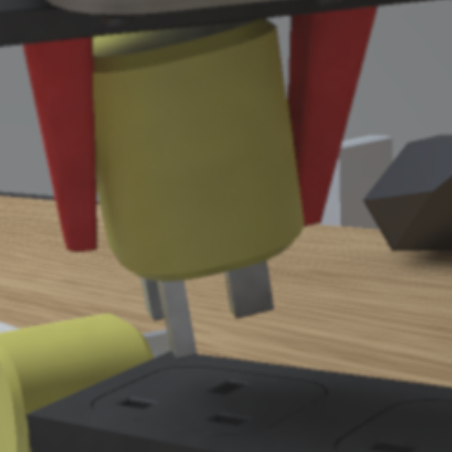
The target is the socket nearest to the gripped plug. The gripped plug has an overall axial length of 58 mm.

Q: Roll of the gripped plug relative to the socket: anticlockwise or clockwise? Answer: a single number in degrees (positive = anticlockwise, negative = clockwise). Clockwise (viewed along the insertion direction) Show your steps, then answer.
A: Across its bottom, its midline runs from (161, 335) to (271, 307)
Matched to the socket, that would run from (184, 345) to (246, 299)
So it's rolled about 43° clockwise
Final answer: -43
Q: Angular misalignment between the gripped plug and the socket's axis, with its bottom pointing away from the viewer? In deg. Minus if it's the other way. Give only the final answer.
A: 8
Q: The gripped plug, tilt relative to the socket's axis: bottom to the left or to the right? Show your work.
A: Bottom at (216, 321)
50 mm back along its center line: (174, 75)
If it were straight, that would be at (203, 67)
The difference has a component of 28.8 px to the left
At about 5.41 px/mm, that's 28.8 / 5.41 = 5.3 mm
Its rear end leans asin(5.3 / 50) = 6° that way, so its bottom points to the right
Final answer: right
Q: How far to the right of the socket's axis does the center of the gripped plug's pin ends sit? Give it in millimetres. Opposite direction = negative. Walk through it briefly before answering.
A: Bottom at (216, 321), socket at (207, 397)
Gap along the axis ≈ 15.8 mm
Pushed straight in, it lands at (220, 395)
Its miss has a component of 13.3 px to the right
Scale that way ≈ 4.94 px/mm
Offset = 13.3 / 4.94 = 2.7 mm
Final answer: 2.7
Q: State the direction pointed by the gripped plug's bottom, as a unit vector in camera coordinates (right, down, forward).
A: [0.23, 0.90, 0.37]
